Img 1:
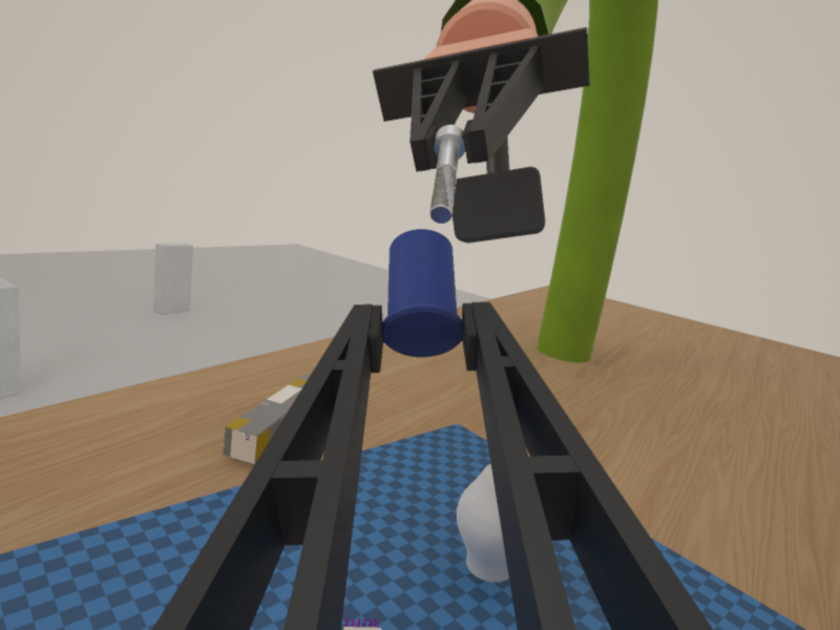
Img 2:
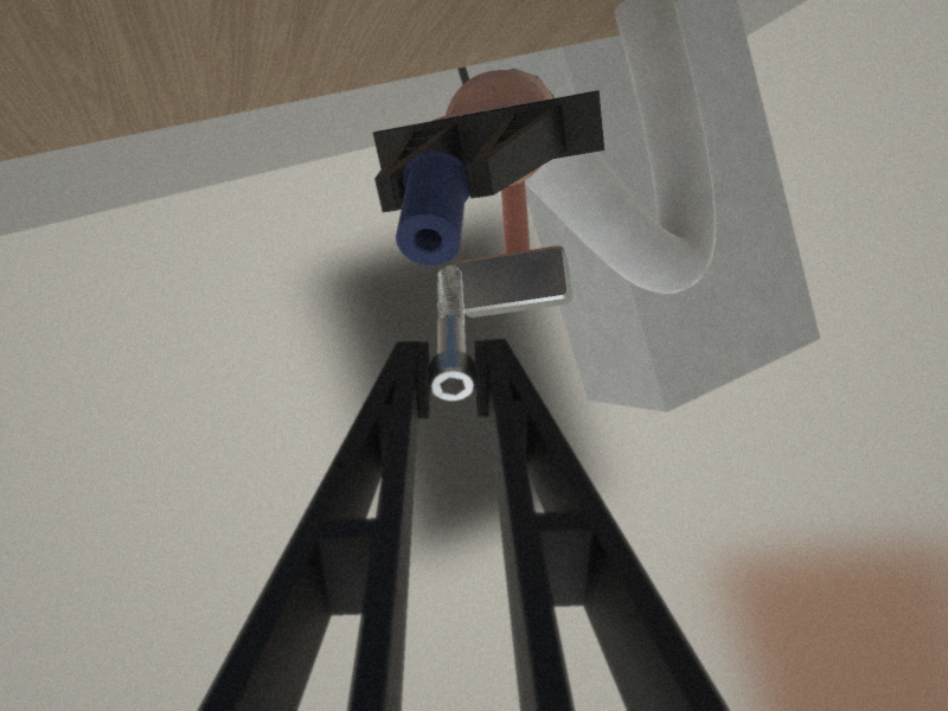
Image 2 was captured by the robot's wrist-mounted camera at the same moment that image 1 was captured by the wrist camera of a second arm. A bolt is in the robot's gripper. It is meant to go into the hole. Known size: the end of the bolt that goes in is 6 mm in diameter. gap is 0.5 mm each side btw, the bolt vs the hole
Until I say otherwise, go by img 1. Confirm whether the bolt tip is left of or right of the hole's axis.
Right
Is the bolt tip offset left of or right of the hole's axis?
Right
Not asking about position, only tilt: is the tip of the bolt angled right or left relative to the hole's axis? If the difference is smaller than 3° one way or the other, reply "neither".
Left
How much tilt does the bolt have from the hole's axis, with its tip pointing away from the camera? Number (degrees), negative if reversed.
-6
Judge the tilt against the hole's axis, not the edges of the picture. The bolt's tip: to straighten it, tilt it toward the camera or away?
Away, by 6°.
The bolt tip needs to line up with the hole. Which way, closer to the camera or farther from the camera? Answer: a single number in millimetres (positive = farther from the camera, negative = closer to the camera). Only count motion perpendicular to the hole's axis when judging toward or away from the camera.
3.8
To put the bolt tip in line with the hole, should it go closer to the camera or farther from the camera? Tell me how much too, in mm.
Farther, 3.8 mm
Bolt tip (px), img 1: (440, 215)
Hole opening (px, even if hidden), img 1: (421, 252)
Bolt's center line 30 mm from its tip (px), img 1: (449, 152)
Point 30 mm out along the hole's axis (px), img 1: (419, 175)
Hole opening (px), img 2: (428, 241)
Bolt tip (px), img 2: (449, 274)
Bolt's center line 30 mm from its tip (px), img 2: (451, 359)
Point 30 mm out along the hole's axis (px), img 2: (414, 329)
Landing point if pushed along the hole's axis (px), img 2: (452, 250)
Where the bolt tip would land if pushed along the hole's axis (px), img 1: (442, 240)
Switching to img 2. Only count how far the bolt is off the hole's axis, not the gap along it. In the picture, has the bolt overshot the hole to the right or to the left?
It has overshot to the right.
